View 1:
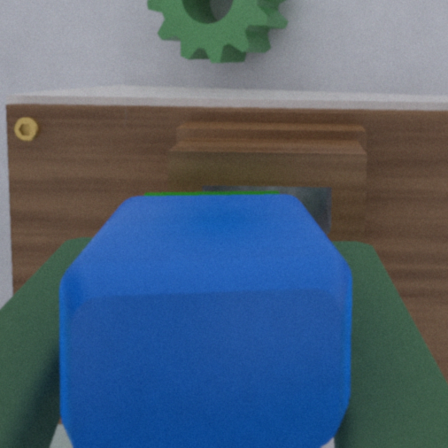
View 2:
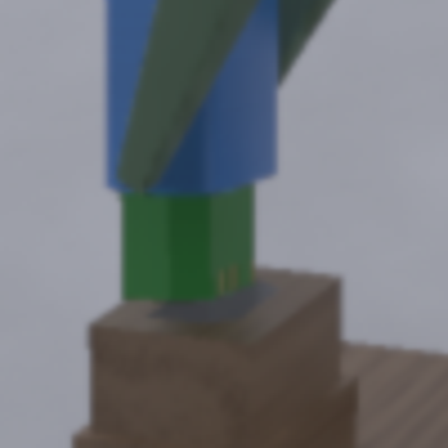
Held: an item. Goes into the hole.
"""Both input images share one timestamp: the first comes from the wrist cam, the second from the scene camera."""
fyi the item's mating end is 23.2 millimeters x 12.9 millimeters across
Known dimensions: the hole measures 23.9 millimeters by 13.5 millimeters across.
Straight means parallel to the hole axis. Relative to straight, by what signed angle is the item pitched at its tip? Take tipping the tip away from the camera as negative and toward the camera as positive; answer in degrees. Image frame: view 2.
+9°
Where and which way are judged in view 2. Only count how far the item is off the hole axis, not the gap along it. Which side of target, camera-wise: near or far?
Near.
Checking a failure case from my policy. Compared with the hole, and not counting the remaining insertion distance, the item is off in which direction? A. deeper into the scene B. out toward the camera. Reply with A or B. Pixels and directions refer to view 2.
B
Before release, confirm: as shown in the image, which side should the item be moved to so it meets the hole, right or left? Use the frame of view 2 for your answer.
Right
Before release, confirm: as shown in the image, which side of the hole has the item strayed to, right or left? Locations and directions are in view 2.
Left
